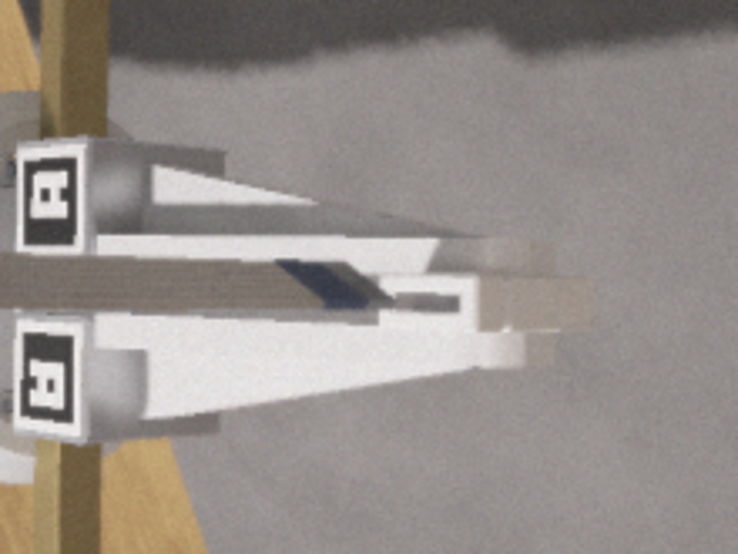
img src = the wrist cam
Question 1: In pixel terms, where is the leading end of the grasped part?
[369, 284]
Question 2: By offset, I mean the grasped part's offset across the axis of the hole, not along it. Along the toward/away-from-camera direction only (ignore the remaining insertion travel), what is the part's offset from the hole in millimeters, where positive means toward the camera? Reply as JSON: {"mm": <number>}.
{"mm": 2.1}
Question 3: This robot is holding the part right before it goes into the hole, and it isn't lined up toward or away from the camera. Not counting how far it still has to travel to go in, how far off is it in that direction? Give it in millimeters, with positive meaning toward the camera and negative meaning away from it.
+2.1 mm
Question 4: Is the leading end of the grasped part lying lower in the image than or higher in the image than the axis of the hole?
higher
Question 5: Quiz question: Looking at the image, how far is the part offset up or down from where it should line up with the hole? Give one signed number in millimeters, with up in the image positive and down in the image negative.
+1.6 mm
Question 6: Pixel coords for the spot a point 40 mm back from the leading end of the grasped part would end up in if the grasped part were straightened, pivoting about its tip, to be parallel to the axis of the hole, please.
[26, 277]
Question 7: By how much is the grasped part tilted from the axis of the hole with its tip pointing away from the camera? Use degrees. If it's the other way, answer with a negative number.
-1
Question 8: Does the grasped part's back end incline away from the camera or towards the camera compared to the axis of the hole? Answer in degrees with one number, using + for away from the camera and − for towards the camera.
+1
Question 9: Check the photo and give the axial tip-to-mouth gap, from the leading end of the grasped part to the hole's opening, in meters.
0.0117 m
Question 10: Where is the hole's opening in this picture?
[425, 302]
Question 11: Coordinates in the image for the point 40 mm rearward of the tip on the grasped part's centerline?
[20, 279]
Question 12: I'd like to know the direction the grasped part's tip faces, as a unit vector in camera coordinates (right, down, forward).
[0.71, -0.02, 0.70]
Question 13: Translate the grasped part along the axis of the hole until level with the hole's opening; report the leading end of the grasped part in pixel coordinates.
[442, 286]
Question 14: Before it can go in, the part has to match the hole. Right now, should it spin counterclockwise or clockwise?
counterclockwise
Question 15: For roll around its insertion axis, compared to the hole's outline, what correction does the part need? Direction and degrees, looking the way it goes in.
Counterclockwise 30°
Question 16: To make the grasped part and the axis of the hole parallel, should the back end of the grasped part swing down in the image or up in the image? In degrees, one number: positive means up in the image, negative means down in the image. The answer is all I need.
0
